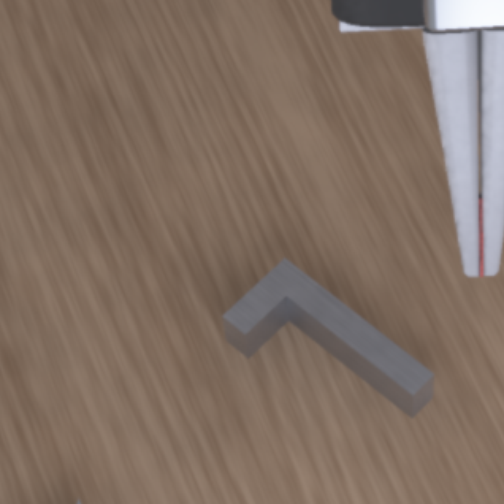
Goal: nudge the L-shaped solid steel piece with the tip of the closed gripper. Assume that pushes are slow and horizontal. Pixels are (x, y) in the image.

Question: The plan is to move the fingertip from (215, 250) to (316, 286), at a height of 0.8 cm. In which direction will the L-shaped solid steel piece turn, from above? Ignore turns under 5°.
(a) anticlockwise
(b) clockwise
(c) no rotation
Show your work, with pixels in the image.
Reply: In the image, it goes mostly right.
The center of mass is at (326, 333). Projected to the push's height, it's at (327, 337).
The push's line passes above the center of mass.
Pushing right, above the center of mass, turns it clockwise.
Answer: b
